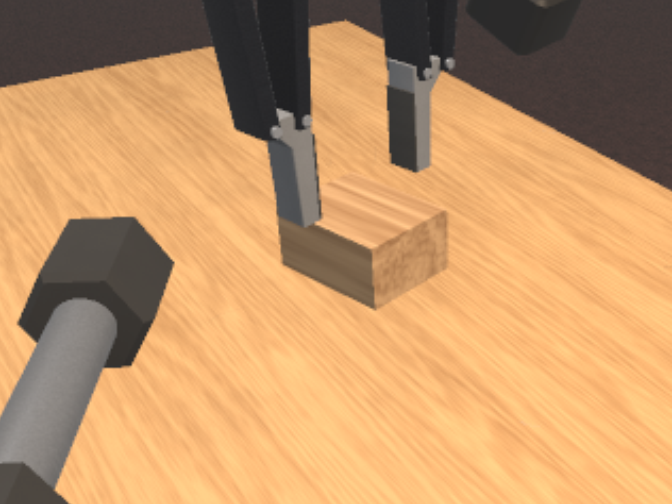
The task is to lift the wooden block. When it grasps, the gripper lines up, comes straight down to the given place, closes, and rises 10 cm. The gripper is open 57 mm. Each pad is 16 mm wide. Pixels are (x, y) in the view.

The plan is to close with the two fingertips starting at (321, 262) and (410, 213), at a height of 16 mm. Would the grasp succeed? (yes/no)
yes
